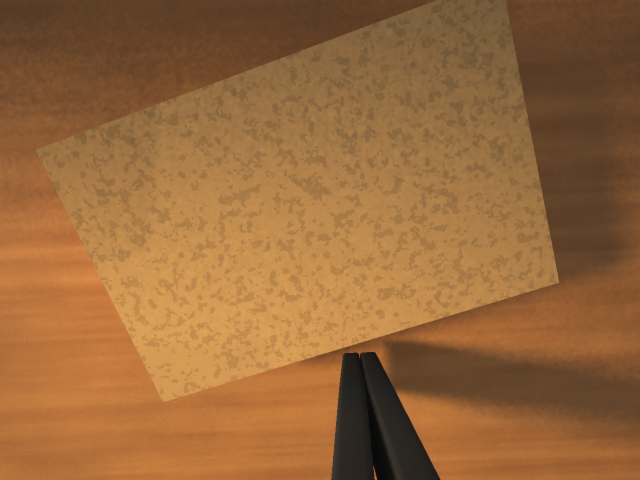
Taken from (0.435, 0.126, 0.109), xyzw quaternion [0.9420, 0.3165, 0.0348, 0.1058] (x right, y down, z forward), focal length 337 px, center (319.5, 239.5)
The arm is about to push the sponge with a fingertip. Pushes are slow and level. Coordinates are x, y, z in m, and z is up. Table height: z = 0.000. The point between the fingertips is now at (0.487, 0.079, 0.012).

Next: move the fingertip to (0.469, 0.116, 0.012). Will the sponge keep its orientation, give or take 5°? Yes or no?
No
